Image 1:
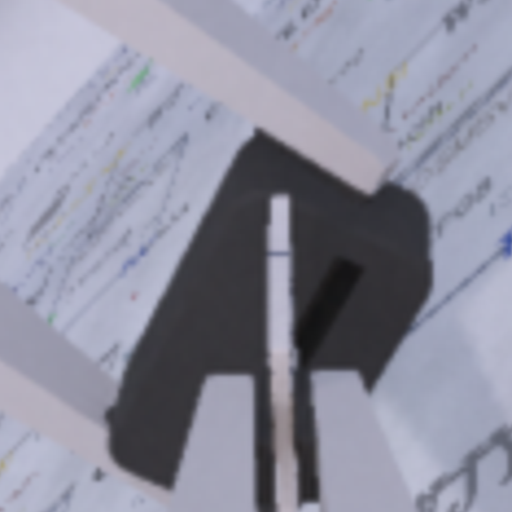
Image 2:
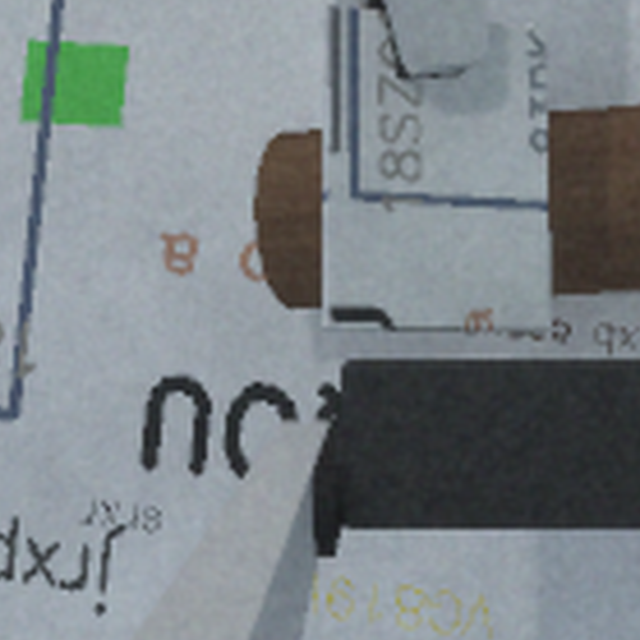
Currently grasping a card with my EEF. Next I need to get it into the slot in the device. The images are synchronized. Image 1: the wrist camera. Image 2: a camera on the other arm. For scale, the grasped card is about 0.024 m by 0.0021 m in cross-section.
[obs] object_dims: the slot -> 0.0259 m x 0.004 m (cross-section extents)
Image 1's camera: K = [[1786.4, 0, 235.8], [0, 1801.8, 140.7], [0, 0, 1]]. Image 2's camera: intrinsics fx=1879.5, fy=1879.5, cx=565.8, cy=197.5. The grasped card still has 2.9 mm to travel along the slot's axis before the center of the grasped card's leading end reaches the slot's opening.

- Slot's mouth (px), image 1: (305, 341)
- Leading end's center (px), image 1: (283, 283)
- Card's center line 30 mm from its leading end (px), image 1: (283, 434)
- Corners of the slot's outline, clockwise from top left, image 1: (336, 254), (365, 267), (275, 422), (247, 410)
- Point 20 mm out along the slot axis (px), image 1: (297, 437)
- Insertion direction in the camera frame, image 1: [0.08, -0.45, 0.89]
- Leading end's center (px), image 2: (439, 330)
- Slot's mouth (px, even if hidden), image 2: (520, 360)
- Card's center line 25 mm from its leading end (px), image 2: (436, 85)
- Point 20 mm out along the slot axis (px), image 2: (520, 167)
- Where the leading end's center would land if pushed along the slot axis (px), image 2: (439, 359)
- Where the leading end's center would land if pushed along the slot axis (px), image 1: (284, 271)
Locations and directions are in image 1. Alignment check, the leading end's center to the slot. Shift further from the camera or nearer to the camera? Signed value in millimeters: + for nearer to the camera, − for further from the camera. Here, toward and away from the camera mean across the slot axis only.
-9.8
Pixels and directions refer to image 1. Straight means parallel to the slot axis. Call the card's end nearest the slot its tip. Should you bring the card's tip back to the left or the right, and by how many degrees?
The right, 3°
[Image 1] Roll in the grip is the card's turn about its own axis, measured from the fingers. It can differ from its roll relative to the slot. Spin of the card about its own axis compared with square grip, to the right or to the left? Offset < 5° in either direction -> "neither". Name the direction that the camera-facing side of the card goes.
neither
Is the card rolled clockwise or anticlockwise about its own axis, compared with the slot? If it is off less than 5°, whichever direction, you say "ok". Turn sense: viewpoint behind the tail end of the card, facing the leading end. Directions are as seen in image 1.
Anticlockwise
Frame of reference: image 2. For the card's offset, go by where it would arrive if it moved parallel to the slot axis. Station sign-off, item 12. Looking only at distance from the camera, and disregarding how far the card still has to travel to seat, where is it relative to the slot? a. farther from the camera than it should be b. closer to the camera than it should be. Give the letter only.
b
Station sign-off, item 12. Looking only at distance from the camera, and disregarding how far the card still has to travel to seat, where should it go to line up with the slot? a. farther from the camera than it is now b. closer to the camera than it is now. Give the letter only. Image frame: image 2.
a
